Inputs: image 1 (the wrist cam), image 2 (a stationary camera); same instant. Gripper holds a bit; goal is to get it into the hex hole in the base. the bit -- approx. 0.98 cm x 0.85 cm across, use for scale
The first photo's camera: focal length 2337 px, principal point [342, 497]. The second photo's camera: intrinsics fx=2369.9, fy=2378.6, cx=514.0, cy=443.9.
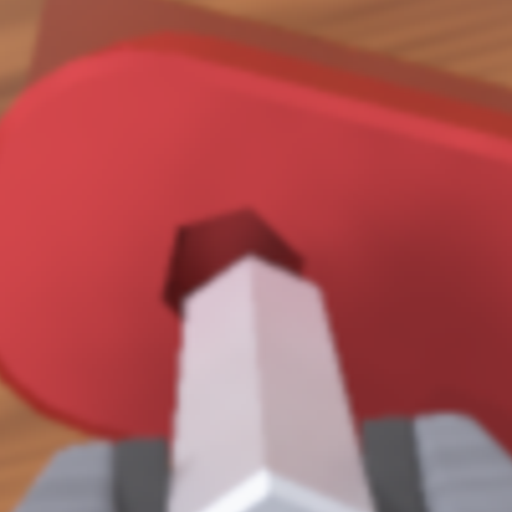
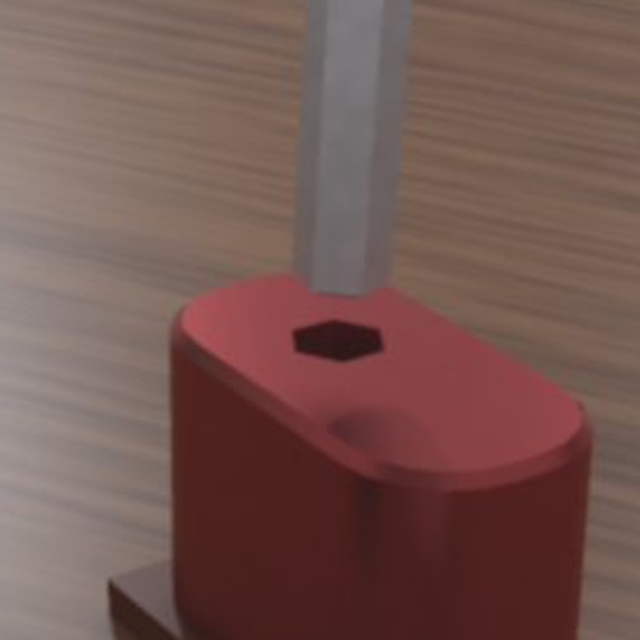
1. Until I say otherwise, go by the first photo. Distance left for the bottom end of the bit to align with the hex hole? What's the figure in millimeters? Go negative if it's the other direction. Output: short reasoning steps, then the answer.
Tip at [256, 329], hex hole at [232, 279]
Gap along the axis ≈ 7.9 mm
Pushed straight in, it lands at [261, 311]
Its miss has a component of 28.8 px right
Scale that way ≈ 14.5 px/mm
Offset = 28.8 / 14.5 = 2.0 mm
Answer: 2.0
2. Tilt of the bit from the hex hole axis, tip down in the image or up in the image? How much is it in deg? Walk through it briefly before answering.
Tip at [256, 329]
30 mm back along its center line: [264, 428]
If it were straight, that would be at [228, 421]
The difference has a component of 7.6 px down in the image
At about 18.4 px/mm, that's 7.6 / 18.4 = 0.4 mm
Its back end leans asin(0.4 / 30) = 1° that way, so its tip points up in the image
Answer: Up, 1°
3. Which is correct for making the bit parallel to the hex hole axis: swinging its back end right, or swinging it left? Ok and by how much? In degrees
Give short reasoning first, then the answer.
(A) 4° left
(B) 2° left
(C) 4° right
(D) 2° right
Tip at [256, 329]
30 mm back along its center line: [264, 428]
If it were straight, that would be at [228, 421]
The difference has a component of 35.4 px right
At about 18.77 px/mm, that's 35.4 / 18.77 = 1.9 mm
Its back end leans asin(1.9 / 30) = 4° that way, so its tip points left
Answer: A
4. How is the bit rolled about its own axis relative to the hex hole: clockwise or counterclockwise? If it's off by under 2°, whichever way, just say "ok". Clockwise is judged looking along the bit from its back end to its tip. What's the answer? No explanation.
Counterclockwise
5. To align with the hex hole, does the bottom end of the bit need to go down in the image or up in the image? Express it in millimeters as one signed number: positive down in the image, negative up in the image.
-2.2
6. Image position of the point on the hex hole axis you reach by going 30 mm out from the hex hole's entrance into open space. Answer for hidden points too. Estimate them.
[201, 355]
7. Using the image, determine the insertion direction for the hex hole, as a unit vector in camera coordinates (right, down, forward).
[0.01, -0.23, 0.97]
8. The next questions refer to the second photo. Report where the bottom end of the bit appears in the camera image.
[340, 280]
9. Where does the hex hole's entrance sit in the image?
[338, 340]
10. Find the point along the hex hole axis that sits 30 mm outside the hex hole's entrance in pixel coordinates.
[344, 54]
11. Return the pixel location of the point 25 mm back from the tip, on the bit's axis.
[356, 39]
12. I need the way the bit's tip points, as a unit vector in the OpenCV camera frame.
[-0.10, 0.86, 0.50]
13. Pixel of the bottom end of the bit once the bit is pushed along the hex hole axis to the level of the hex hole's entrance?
[339, 352]
